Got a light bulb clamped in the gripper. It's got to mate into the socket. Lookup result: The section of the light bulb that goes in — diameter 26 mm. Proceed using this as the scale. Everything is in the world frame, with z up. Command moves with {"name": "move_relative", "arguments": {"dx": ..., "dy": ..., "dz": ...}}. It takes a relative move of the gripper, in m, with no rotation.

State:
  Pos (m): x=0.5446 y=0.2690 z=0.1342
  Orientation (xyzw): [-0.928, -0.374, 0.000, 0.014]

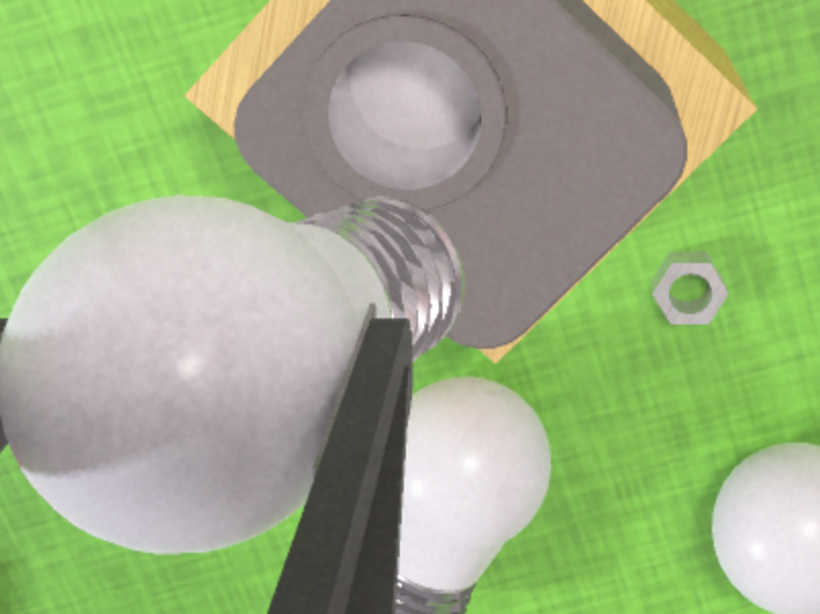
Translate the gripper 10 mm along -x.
{"name": "move_relative", "arguments": {"dx": -0.0100, "dy": 0.0000, "dz": 0.0000}}
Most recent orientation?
[-0.928, -0.374, 0.000, 0.014]
